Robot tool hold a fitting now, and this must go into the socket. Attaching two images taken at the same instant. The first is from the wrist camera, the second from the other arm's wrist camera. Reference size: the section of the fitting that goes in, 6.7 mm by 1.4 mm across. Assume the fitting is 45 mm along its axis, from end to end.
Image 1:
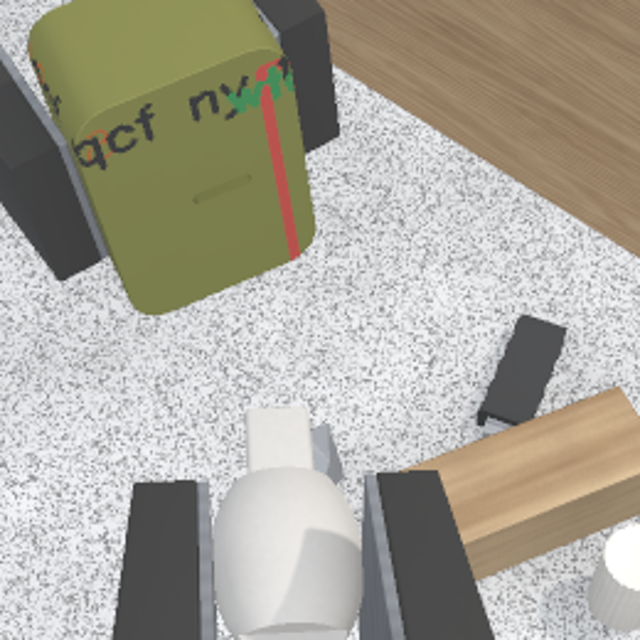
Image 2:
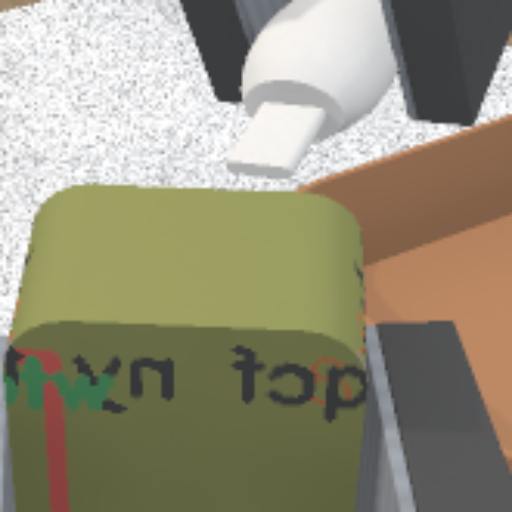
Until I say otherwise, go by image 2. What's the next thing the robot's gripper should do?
Tilt the fitting's tail end 19° left and 7° away from the camera, pivoting on its tip. Roll it 9° counterclockwise, as seen from its tail end. Shift the fitting 6 mm left. Then push it straight in.
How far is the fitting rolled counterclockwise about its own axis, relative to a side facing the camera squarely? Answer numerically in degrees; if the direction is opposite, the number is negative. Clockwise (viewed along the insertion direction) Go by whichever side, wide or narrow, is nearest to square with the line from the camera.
-32
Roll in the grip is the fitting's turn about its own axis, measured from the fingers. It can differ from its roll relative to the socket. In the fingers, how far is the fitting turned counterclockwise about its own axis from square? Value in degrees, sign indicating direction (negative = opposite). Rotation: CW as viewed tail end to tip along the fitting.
0
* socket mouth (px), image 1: (222, 189)
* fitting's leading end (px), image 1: (276, 411)
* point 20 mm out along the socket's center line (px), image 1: (293, 319)
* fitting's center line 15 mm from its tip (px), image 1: (285, 533)
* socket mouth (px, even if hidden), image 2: (170, 372)
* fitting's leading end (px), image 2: (258, 170)
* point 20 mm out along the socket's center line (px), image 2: (185, 225)
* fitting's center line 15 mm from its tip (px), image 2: (313, 78)
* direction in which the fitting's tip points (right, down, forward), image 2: [-0.37, 0.68, -0.63]
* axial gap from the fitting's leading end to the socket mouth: 30 mm
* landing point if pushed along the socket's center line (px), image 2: (247, 378)
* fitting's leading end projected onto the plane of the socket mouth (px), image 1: (173, 211)
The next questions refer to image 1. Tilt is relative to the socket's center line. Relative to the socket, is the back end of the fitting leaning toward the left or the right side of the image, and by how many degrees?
Toward the left side, 18 degrees
